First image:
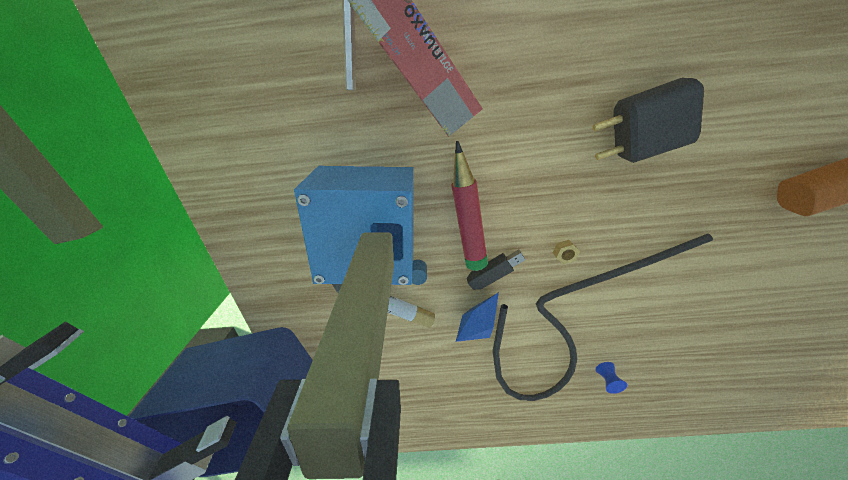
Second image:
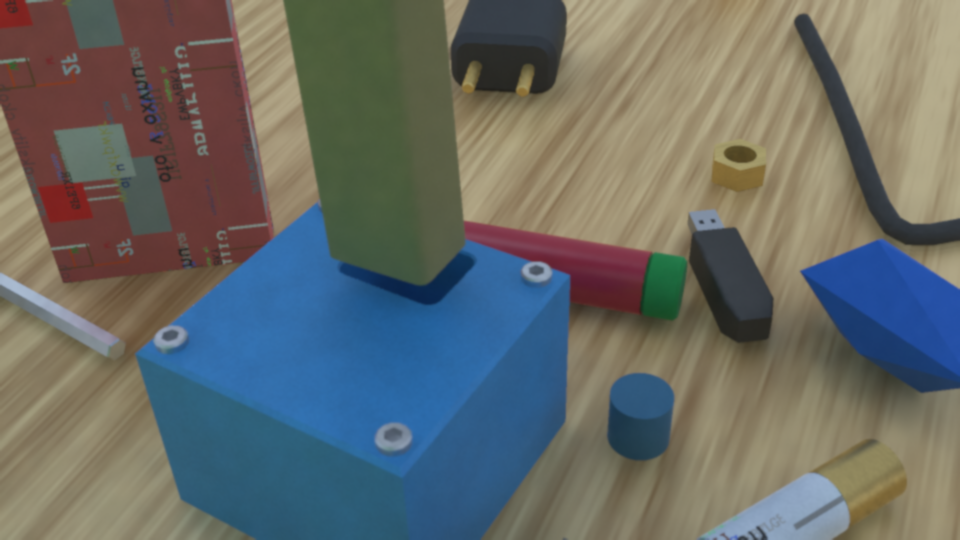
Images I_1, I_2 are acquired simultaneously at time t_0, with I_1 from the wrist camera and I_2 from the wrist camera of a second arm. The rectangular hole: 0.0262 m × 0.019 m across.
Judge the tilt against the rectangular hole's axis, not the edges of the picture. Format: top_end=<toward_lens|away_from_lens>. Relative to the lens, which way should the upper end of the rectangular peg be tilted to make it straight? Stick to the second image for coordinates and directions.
top_end=toward_lens
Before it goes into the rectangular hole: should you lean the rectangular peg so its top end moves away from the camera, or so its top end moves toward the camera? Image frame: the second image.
toward
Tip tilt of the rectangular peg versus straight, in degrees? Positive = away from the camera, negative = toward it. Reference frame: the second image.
-2°
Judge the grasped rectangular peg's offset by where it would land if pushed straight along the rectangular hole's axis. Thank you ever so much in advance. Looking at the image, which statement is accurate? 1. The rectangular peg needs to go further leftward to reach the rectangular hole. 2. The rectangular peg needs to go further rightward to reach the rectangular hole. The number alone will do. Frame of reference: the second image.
2
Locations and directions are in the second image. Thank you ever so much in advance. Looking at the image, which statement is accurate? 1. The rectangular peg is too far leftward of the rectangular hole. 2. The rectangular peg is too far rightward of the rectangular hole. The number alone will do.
1
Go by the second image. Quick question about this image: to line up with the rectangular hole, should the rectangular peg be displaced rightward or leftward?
It should be displaced rightward.
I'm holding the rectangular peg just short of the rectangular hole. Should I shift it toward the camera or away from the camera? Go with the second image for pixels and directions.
I should shift it away from the camera.
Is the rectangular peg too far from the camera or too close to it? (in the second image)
Too close to the camera, by 4.7 mm.
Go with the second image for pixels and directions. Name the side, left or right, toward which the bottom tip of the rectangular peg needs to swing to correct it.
left
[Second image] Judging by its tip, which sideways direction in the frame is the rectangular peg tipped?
Right
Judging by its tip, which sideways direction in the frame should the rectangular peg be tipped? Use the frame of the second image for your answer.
Left
